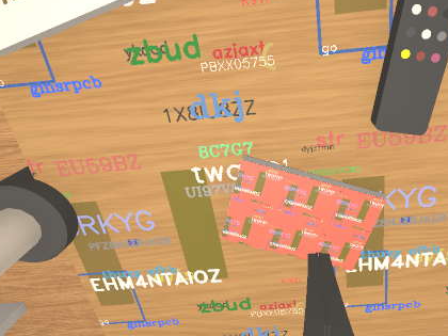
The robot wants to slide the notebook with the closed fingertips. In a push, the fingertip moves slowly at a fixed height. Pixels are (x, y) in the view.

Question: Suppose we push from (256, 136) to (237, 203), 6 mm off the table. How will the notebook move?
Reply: It slides, and turns counterclockwise by about 25° (seen from above).
